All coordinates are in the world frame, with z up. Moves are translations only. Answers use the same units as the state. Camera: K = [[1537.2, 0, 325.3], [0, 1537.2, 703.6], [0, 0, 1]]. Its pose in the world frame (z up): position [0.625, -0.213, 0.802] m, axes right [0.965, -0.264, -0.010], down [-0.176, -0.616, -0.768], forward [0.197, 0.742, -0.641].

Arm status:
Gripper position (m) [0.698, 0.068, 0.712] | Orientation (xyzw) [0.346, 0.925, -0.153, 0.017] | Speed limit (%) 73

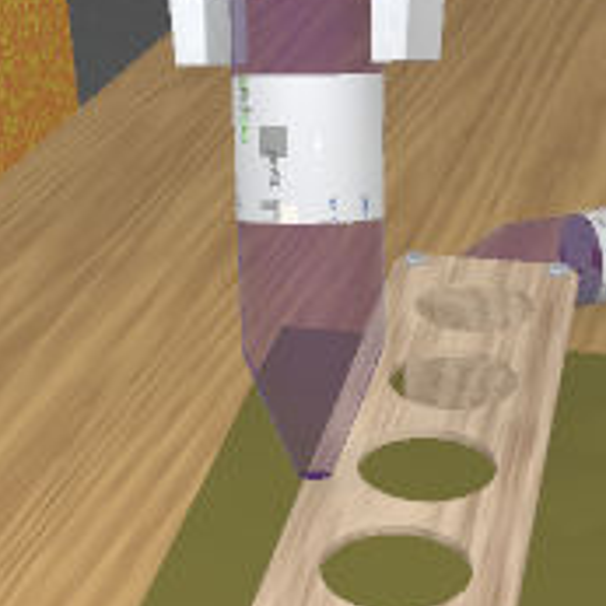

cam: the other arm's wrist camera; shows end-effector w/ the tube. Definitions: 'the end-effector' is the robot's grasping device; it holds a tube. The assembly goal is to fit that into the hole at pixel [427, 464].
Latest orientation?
[0.346, 0.925, -0.153, 0.017]
